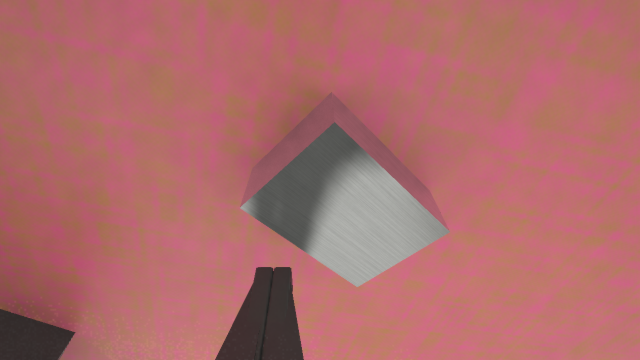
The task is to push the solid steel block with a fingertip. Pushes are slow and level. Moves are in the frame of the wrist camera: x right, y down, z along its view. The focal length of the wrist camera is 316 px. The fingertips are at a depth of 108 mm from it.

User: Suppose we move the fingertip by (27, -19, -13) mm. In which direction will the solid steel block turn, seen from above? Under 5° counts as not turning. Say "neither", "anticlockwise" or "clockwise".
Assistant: anticlockwise
